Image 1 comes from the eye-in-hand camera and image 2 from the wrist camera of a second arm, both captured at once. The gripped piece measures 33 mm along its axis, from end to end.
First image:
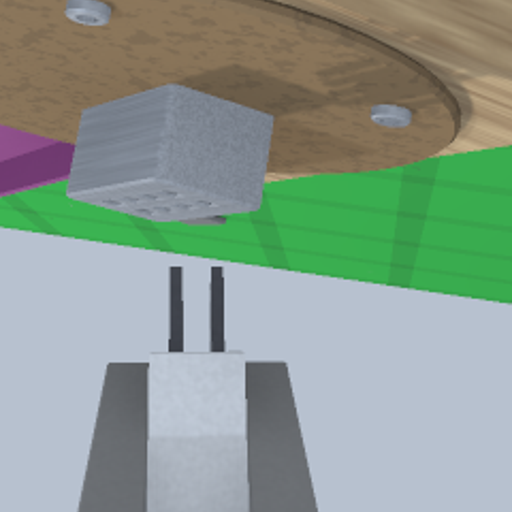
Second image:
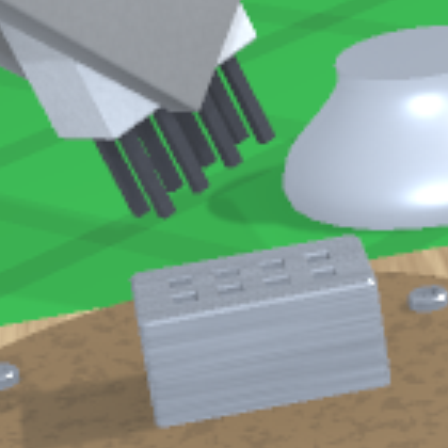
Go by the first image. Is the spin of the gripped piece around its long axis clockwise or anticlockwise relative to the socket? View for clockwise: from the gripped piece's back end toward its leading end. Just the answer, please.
Anticlockwise

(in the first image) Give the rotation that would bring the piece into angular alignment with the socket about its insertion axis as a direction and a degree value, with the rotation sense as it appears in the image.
clockwise 32.7 deg

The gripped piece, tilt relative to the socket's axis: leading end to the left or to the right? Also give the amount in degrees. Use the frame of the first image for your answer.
Left, 8.9 deg

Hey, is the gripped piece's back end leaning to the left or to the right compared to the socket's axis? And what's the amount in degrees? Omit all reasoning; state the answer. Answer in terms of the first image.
Right, 8.9 deg

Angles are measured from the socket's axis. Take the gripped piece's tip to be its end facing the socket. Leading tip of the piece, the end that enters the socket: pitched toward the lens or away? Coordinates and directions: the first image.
Away

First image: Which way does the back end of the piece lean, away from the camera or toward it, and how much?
Toward the camera, 14.5 degrees.

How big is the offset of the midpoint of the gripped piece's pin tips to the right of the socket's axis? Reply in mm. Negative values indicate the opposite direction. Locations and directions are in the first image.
7
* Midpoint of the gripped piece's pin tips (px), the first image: (196, 291)
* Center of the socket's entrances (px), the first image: (158, 203)
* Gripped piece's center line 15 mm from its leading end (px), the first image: (197, 409)
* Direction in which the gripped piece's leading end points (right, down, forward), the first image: [0.00, -0.84, 0.54]
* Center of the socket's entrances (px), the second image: (251, 277)
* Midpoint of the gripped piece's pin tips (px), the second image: (205, 176)
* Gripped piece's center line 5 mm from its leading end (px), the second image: (185, 137)
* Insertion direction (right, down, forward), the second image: [0.12, 0.93, 0.36]
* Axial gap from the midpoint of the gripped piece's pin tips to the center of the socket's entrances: 10 mm
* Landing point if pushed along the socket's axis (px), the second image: (219, 262)
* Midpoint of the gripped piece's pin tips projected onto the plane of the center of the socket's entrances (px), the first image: (209, 213)

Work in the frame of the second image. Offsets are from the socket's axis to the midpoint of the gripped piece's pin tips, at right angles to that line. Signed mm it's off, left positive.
3 mm

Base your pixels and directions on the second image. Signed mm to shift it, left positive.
-3 mm
